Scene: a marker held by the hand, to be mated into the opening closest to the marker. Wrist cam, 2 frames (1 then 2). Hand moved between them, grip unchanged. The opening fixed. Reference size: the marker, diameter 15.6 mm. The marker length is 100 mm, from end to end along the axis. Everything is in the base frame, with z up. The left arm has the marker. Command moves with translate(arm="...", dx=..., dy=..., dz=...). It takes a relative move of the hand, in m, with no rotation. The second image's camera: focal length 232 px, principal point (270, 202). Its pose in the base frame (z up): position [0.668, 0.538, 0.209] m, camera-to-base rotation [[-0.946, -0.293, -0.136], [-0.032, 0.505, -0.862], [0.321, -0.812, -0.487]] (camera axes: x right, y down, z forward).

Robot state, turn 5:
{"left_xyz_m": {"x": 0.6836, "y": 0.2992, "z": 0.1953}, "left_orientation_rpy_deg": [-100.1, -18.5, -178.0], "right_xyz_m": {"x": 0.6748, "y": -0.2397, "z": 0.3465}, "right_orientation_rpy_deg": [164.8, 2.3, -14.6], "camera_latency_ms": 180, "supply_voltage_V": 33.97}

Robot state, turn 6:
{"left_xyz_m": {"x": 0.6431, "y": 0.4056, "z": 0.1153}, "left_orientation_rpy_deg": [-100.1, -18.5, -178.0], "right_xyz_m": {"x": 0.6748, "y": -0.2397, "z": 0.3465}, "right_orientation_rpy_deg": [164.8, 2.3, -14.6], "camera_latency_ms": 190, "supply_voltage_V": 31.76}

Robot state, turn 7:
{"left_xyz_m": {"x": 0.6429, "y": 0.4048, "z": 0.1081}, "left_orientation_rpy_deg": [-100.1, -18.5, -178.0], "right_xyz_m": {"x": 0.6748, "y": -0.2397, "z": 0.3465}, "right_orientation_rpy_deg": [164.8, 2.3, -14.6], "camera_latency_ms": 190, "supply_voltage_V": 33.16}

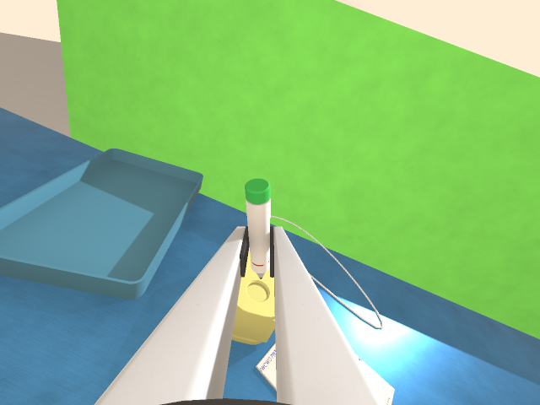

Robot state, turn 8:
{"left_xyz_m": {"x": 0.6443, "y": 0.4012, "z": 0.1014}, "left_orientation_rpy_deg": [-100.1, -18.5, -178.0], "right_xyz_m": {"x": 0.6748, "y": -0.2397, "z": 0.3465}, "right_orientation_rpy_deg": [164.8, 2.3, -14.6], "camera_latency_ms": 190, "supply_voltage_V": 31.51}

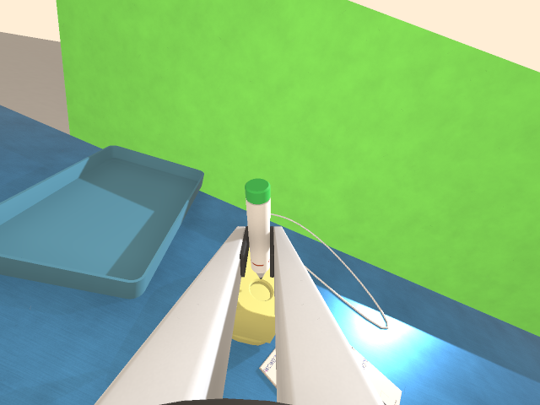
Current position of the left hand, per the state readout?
{"x": 0.6443, "y": 0.4012, "z": 0.1014}

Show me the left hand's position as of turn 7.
{"x": 0.6429, "y": 0.4048, "z": 0.1081}
